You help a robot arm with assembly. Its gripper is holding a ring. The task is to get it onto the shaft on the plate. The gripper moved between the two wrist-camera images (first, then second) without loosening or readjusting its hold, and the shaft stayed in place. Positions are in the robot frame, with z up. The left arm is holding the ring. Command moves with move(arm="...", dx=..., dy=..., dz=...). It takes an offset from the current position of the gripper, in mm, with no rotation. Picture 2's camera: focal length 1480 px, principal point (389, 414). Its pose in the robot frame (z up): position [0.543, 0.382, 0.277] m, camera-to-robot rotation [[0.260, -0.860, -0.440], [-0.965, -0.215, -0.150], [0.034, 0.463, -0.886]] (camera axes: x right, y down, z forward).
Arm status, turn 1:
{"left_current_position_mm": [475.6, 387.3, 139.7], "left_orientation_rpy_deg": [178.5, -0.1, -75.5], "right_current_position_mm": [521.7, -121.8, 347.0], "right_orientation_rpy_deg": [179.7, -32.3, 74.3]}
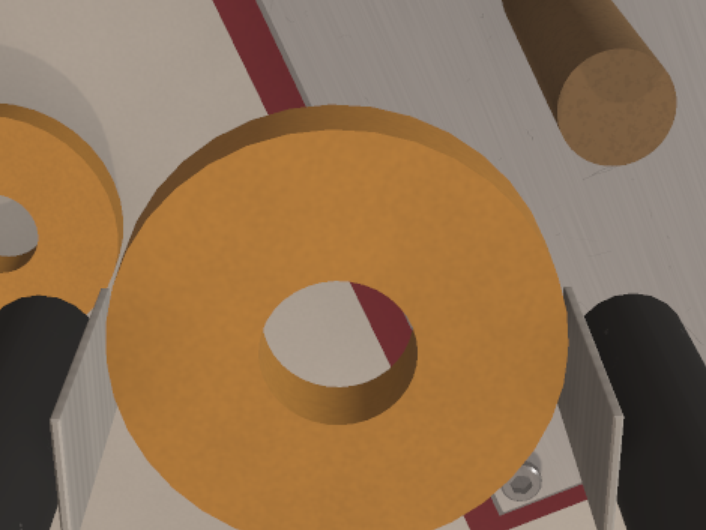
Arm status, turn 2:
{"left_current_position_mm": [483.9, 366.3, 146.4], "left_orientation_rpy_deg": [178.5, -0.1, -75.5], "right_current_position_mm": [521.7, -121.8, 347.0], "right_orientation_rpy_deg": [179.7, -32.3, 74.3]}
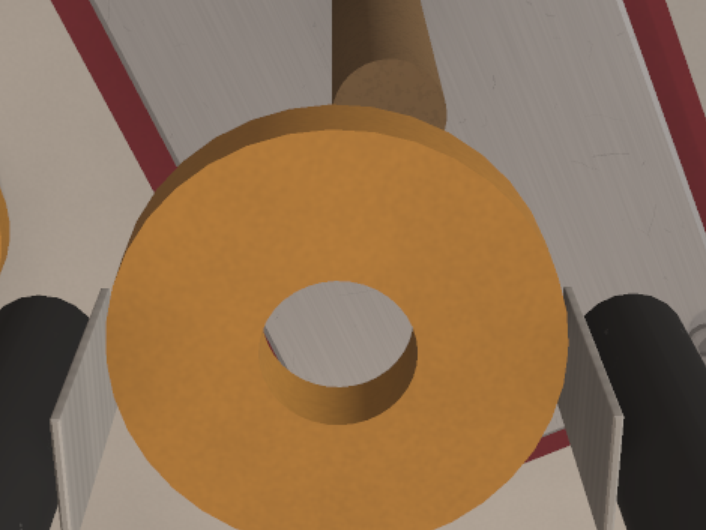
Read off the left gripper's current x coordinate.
483.9 mm
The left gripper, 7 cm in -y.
move(arm="left", dx=0.0, dy=-70.0, dz=0.0)
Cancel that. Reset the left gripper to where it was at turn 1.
move(arm="left", dx=-8.3, dy=21.0, dz=-6.7)
